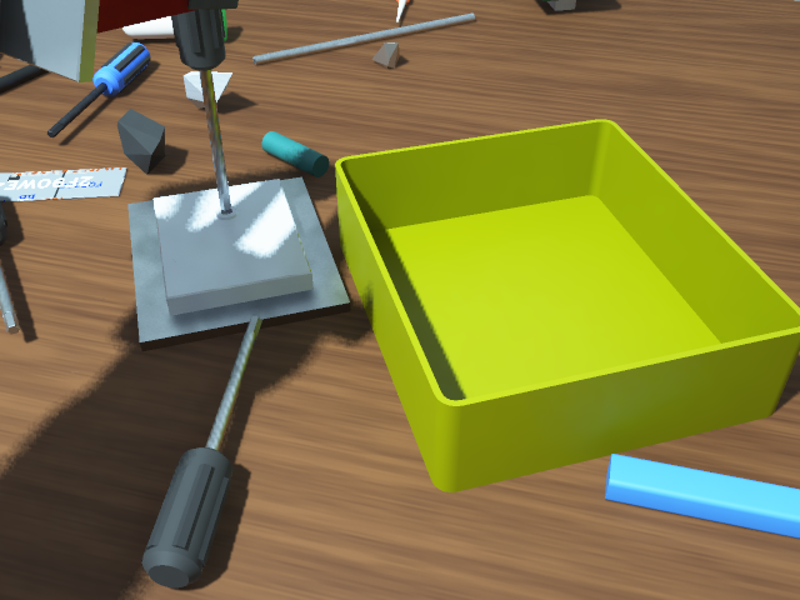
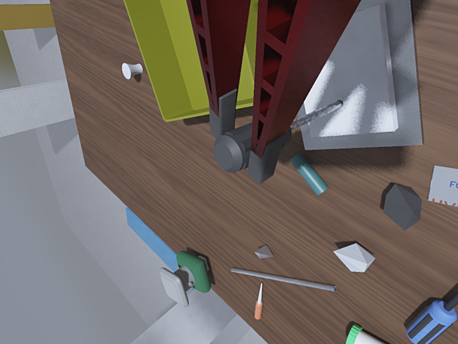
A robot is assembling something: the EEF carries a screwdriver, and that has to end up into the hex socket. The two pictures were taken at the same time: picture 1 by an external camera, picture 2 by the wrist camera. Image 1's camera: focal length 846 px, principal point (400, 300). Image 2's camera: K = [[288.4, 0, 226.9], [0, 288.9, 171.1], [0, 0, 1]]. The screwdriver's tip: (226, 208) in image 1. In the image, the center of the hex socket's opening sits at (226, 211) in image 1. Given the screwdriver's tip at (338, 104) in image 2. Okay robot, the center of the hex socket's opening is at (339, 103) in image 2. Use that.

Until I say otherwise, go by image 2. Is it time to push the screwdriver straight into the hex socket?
Not yet. Swing the screwdriver's back end 2° down in the image, pivoting on its tip. Twist it 21° counterclockwise, as seen from its back end. Then slide it straight in.
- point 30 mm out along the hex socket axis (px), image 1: (217, 157)
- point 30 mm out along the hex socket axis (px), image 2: (320, 114)
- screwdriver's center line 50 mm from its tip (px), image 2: (303, 120)
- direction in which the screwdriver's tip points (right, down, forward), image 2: [0.69, -0.35, 0.64]
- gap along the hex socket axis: 2 mm
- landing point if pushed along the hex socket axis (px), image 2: (339, 103)
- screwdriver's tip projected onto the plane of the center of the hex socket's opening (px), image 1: (226, 211)
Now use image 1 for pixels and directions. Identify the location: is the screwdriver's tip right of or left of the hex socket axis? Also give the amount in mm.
0 mm
